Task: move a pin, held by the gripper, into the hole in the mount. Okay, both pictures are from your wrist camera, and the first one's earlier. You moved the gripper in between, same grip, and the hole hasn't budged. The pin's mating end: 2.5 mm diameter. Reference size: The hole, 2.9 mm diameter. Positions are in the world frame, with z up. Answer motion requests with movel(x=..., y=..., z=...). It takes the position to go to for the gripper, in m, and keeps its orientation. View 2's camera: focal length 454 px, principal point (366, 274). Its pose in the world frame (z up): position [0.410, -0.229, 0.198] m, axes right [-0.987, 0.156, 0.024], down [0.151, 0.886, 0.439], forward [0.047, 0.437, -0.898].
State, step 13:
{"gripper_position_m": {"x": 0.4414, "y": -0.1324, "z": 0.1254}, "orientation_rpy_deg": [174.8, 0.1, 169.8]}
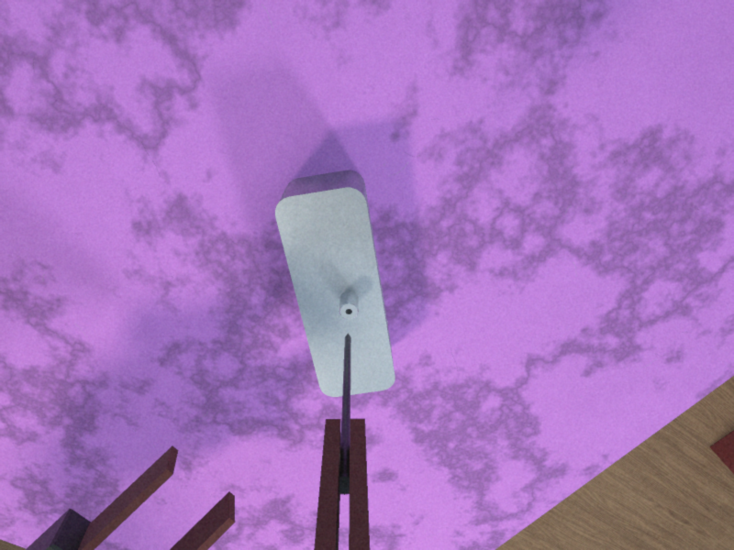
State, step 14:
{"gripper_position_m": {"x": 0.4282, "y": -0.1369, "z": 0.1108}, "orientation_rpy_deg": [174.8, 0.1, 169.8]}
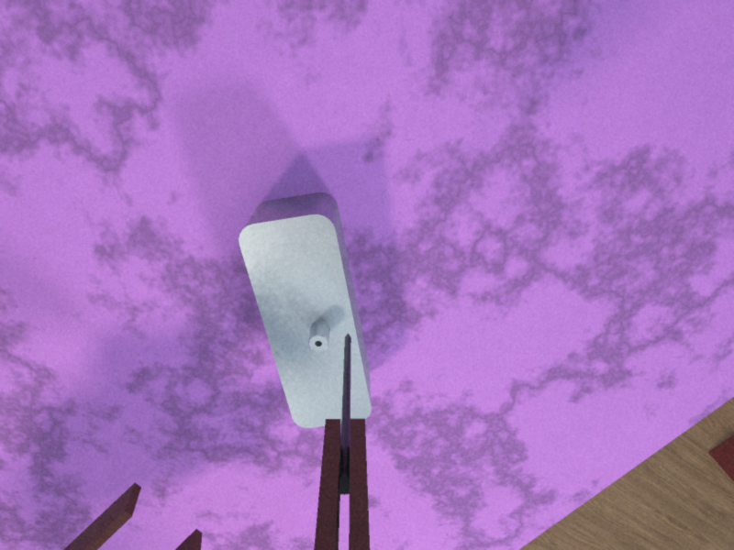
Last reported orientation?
[174.8, 0.1, 169.8]
